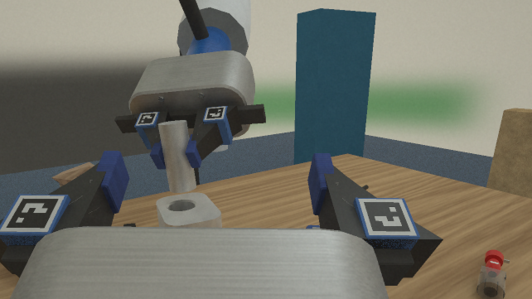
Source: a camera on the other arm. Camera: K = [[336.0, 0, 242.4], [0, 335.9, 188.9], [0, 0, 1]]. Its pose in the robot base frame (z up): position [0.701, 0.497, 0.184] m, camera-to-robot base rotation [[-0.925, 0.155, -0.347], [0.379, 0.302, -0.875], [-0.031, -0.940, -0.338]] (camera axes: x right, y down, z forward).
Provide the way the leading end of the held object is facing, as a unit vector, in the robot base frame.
[-0.06, 0.04, -1.00]
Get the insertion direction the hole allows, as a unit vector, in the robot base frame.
[0.00, 0.00, -1.00]
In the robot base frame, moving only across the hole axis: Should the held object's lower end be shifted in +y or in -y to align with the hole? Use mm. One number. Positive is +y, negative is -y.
+6
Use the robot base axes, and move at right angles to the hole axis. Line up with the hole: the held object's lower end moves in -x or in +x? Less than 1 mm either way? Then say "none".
+x
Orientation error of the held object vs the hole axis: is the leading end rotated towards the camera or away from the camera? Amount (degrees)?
Towards, 2 degrees
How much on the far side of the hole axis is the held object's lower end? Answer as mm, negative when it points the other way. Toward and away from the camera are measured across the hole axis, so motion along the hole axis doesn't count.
+6
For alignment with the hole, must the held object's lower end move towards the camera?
Yes
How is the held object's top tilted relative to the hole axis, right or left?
Left
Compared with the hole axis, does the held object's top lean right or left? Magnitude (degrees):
Left, 4 degrees
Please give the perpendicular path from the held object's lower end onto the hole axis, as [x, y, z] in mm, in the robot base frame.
[3.7, 5.7, 0.0]
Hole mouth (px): (181, 205)
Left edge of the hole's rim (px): (167, 206)
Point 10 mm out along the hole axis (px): (180, 193)
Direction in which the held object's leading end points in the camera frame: [0.10, 0.94, 0.32]
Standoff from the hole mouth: 12 mm
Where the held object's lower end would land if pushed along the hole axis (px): (184, 202)
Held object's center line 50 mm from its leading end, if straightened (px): (177, 125)
